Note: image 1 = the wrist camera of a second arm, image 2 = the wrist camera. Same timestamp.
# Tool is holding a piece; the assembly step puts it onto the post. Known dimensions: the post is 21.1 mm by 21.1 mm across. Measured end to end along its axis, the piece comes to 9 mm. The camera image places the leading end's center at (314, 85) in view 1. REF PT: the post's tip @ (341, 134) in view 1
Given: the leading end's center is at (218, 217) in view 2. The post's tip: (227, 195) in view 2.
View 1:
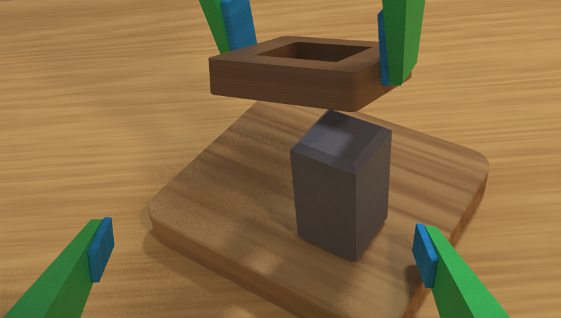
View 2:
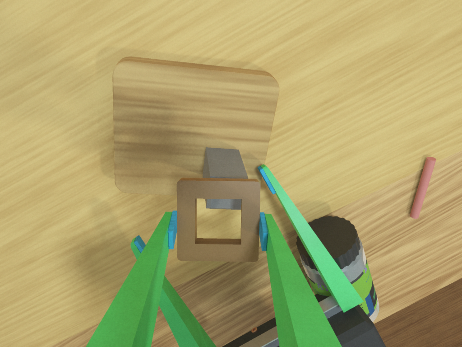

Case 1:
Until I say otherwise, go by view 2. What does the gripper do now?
Tilt the piece's rear end 4° right and 22° away from the camera, pivoting on its leading end. Turn it 6° clockwise, as seen from its rear end. Shift the piece 6.6 mm right and 1.1 mm toward the camera. Then push it straight on.
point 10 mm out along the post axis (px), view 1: (340, 106)
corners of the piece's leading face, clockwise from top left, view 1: (207, 94), (285, 65), (413, 77), (355, 113)
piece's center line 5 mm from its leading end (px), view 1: (314, 66)
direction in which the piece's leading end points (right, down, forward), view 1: [0.02, 0.94, 0.34]
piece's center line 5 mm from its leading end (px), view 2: (218, 219)
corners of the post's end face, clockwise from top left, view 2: (213, 181), (244, 183), (240, 208), (210, 207)
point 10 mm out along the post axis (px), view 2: (229, 205)
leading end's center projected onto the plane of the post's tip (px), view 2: (215, 199)
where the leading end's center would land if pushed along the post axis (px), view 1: (317, 133)
